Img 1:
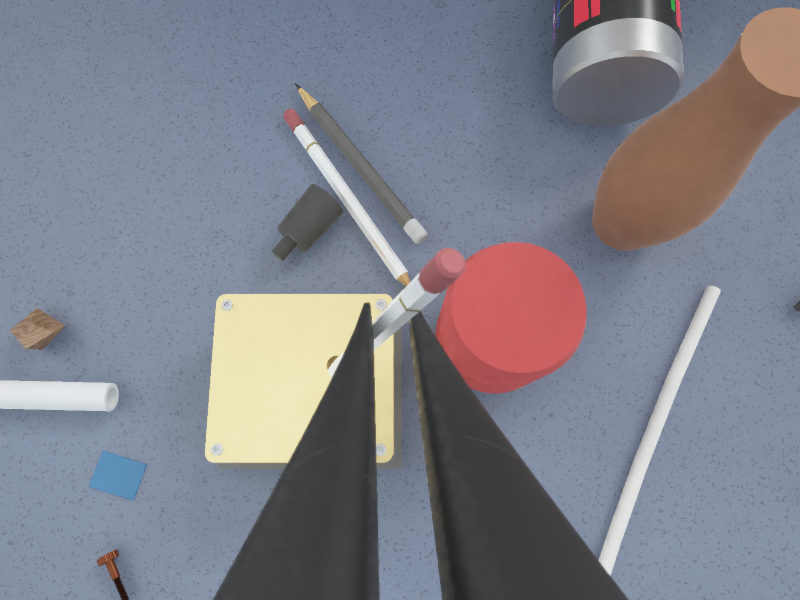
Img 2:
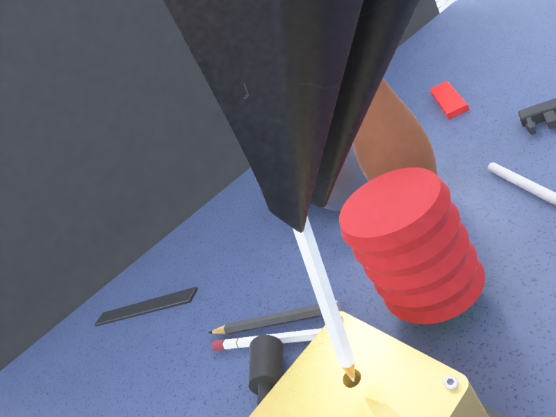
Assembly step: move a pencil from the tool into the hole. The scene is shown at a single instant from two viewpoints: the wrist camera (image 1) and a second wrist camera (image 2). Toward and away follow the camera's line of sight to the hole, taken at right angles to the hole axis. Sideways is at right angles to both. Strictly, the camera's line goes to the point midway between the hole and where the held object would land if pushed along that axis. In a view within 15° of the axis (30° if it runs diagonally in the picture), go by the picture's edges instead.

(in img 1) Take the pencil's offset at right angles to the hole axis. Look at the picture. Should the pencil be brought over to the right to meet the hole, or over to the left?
right

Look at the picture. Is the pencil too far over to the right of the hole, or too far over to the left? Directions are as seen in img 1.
left

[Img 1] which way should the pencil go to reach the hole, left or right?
right

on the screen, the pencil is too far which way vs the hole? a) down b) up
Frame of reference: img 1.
a

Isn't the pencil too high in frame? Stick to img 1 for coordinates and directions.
No

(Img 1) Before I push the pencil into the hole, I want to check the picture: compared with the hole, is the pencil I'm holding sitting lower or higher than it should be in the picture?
lower

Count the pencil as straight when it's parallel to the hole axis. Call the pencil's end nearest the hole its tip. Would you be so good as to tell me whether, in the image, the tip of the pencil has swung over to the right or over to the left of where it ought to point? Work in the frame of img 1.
It has swung 19° over to the left.

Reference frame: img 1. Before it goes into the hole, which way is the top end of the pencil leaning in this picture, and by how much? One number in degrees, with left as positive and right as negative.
-19°

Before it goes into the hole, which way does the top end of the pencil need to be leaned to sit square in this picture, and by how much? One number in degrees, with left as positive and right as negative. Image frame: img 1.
19°

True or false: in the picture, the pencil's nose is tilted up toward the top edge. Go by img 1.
False
